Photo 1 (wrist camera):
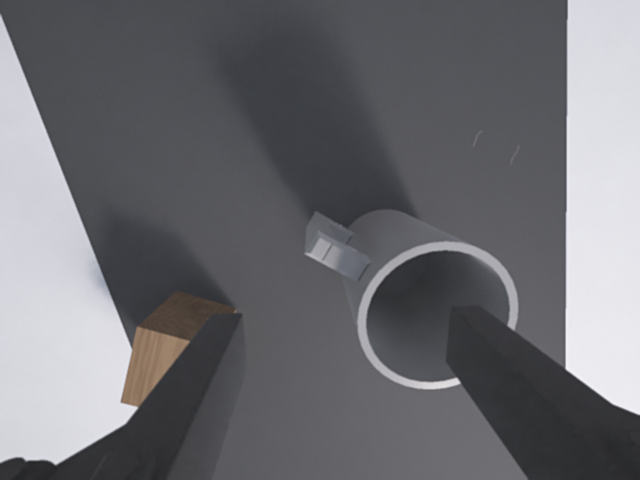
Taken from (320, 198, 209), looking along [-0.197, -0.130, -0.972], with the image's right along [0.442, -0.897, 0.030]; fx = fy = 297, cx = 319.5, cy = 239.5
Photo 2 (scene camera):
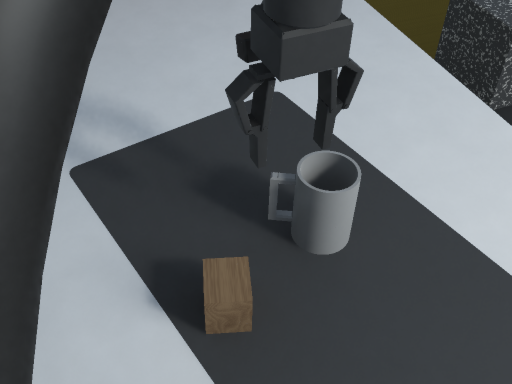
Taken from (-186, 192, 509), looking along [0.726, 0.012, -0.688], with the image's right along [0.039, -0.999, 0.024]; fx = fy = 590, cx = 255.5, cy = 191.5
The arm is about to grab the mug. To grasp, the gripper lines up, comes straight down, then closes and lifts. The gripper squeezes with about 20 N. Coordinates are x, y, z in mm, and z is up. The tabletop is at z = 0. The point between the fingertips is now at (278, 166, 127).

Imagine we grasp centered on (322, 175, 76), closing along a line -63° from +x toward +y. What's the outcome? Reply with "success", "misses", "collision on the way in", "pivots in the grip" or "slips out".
misses
